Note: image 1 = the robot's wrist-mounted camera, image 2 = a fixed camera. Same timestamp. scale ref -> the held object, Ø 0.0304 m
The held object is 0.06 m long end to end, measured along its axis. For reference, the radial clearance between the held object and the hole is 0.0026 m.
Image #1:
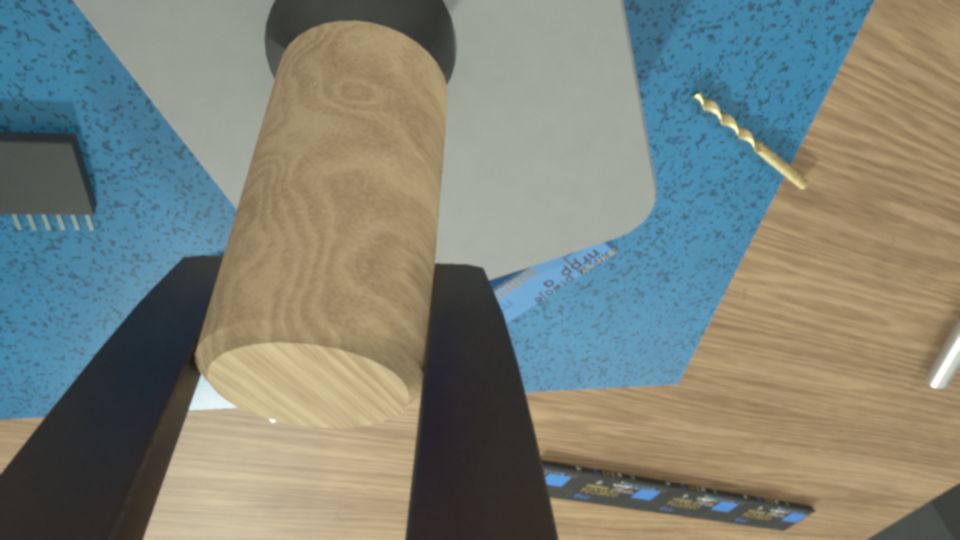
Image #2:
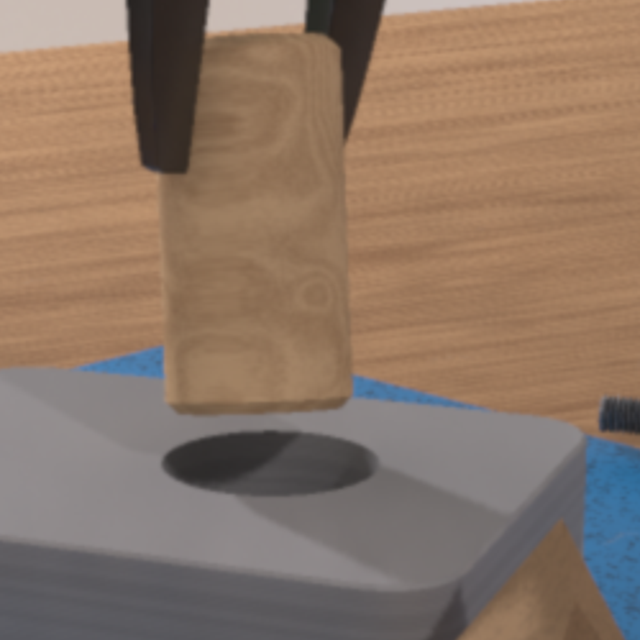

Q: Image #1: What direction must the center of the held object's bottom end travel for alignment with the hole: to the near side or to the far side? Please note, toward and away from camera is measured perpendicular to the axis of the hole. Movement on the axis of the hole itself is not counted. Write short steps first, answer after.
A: Image #1: leading end at [365, 85], hole at [363, 51]
Image #2: leading end at [259, 410], hole at [269, 462]
Let g be the gap along the axis, d the offset away from image #1's camera, and s the offset to the right in image #1
s ≈ 0.1 mm
In image #1 it looks 5.8 mm out along the axis: 0.46 g + 0.89 d = 5.8
In image #2 it looks 8.4 mm out along the axis: 0.95 g + 0.21 d - 0.22 s = 8.4
Solving: g = 8.4 mm, d = 2.2 mm
Final answer: near side
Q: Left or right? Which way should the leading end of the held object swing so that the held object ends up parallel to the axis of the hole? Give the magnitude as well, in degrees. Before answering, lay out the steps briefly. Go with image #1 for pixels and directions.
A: Leading end at [365, 85]
50 mm back along its center line: [322, 324]
If it were straight, that would be at [376, 281]
The difference has a component of 59.2 px left
At about 7.44 px/mm, that's 59.2 / 7.44 = 8.0 mm
Its rear end leans asin(8.0 / 50) = 9° that way, so its leading end points right
Final answer: left, 9 deg
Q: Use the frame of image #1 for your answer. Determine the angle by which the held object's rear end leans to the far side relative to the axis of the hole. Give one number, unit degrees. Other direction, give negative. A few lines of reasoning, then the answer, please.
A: If it were straight, the held object would be seen about 30° from end-on
It's seen about 42° from end-on
Its rear end leans 42 - 30 = 12° to the far side, so its leading end points to the near side
Final answer: 12
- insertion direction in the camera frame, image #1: [-0.14, -0.70, 0.70]
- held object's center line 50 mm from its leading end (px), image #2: [247, 104]
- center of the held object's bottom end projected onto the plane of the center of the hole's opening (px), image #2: [259, 459]
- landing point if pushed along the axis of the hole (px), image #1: [364, 62]
